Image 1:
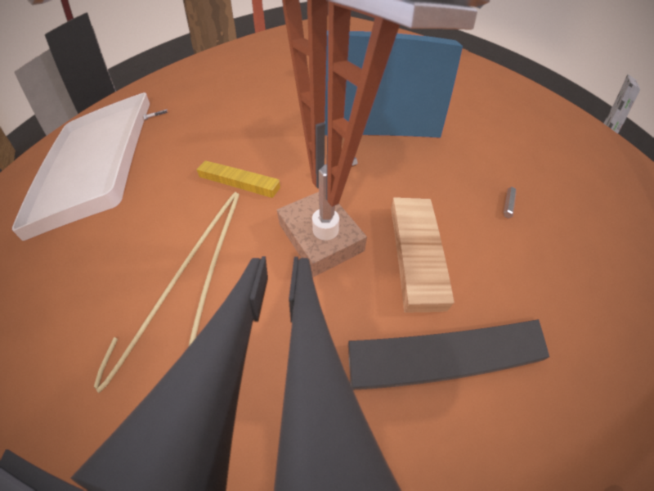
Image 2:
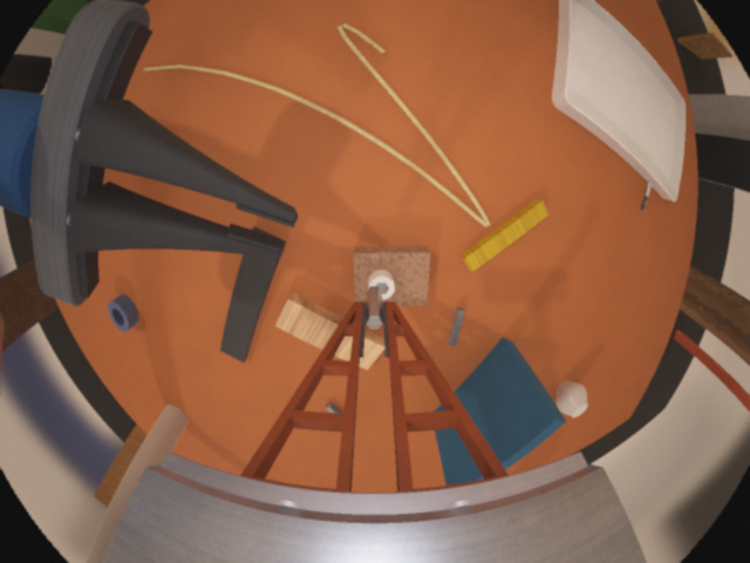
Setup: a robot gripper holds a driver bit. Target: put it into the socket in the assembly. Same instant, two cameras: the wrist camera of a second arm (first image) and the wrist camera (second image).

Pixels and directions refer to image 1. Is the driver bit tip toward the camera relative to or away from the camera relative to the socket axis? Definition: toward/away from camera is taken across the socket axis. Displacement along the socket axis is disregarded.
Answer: Toward
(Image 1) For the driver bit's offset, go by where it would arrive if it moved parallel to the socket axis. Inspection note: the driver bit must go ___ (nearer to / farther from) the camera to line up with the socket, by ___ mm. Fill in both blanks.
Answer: Farther from, 5.0 mm
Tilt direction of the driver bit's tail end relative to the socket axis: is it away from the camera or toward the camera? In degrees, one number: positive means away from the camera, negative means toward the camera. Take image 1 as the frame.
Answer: 0
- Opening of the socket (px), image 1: (325, 217)
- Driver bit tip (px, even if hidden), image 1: (326, 215)
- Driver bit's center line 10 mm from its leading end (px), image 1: (327, 203)
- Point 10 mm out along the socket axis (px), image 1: (325, 206)
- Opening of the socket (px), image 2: (381, 288)
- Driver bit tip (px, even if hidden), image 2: (374, 291)
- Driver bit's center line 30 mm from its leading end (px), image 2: (374, 318)
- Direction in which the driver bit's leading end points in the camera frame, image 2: [0.00, -0.38, 0.92]
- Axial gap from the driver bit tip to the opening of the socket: 7.7 mm
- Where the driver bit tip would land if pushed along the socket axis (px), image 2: (374, 285)
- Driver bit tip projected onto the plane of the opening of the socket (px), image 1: (326, 223)
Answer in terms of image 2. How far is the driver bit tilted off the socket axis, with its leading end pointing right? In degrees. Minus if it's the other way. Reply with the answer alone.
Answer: +1
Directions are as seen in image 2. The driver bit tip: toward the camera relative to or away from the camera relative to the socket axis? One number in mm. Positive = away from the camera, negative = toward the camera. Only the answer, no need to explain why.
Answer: -2.2
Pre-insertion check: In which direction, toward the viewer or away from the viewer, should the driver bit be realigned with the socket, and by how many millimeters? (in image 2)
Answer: Away from the viewer, 2.2 mm
